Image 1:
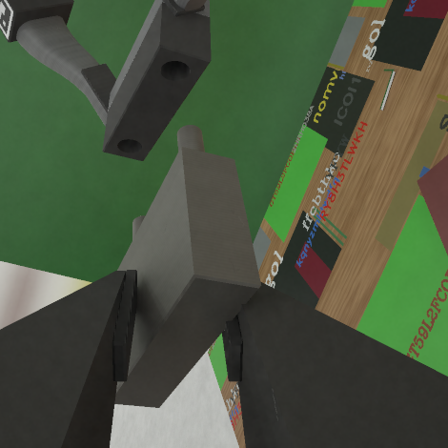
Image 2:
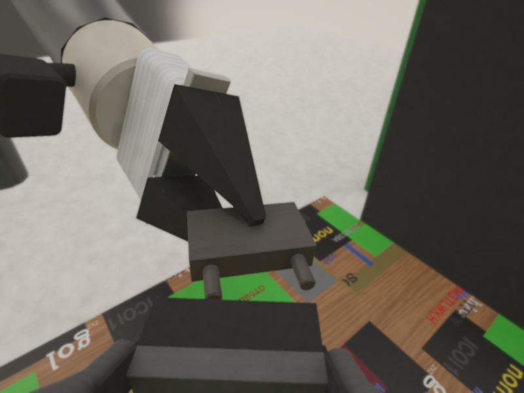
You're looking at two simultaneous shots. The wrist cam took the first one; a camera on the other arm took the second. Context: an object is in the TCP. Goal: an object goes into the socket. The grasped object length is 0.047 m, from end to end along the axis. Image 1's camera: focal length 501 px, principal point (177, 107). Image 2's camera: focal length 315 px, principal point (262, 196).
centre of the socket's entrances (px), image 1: (150, 112)
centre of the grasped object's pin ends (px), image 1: (164, 180)
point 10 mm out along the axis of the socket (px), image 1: (148, 142)
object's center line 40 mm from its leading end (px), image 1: (172, 320)
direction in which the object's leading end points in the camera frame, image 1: [-0.06, -0.62, 0.78]
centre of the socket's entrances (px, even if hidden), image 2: (236, 312)
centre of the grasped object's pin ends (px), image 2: (262, 292)
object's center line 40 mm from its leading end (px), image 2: (244, 225)
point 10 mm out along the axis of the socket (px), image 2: (238, 287)
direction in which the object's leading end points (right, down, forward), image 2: [0.21, 0.56, -0.80]
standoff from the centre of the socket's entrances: 14.9 mm
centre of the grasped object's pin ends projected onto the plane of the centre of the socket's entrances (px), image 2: (261, 328)
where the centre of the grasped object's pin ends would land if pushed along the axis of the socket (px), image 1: (166, 135)

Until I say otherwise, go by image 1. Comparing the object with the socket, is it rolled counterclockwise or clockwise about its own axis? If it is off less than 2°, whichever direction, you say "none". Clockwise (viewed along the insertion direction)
none

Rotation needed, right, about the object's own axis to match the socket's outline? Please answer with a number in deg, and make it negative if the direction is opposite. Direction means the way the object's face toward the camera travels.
+1

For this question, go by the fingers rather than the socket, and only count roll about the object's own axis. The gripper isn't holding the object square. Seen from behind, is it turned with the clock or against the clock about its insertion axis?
It's turned with the clock.

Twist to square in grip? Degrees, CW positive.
-21°

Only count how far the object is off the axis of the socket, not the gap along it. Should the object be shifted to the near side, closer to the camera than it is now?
Yes

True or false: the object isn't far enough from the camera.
False

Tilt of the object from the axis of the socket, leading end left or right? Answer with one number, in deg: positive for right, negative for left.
-4

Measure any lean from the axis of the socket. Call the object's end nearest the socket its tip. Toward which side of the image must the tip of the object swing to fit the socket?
Right

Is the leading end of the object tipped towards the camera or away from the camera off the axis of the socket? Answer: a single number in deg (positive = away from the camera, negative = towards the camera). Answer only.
+13

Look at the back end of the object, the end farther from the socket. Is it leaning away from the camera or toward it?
Toward it
